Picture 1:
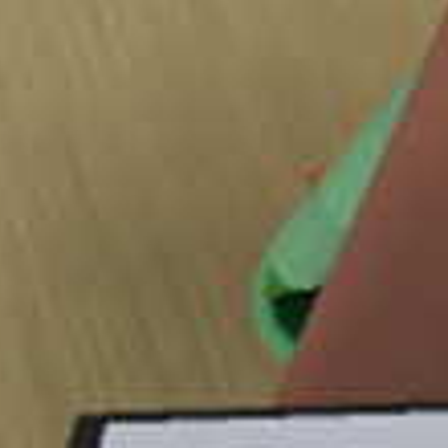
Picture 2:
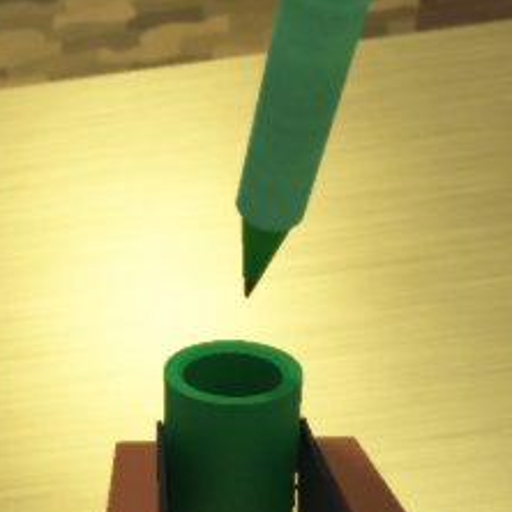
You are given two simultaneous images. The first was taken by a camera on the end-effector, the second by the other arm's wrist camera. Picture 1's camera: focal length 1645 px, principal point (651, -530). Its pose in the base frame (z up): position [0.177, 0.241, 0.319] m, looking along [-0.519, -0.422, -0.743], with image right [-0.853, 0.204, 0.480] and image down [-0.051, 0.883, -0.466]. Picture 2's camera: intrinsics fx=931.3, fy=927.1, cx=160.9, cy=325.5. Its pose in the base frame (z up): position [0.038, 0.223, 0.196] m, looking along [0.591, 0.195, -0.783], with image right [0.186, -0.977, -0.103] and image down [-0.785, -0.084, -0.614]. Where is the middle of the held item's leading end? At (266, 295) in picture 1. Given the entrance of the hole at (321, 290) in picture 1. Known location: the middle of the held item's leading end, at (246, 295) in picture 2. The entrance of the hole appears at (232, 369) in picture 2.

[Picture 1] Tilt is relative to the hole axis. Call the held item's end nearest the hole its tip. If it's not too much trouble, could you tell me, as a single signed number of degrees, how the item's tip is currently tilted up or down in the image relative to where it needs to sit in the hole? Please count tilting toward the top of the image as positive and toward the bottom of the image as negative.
-16°

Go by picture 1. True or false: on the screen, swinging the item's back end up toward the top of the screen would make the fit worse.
True

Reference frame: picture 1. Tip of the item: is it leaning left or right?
Left.

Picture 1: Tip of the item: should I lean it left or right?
Right.
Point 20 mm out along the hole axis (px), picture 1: (295, 292)

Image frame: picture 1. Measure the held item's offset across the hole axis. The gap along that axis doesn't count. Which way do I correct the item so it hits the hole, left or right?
right
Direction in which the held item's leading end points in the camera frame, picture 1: [-0.42, 0.63, 0.66]
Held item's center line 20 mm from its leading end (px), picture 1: (314, 240)

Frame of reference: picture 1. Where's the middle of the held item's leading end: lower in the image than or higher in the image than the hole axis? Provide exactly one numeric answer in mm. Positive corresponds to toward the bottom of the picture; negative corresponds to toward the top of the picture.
0.4
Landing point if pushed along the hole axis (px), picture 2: (244, 351)
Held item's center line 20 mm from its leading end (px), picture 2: (277, 177)
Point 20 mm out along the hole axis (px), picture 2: (237, 212)
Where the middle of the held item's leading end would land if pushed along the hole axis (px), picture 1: (277, 294)

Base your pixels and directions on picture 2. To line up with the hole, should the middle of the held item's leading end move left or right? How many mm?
Left, 1.4 mm
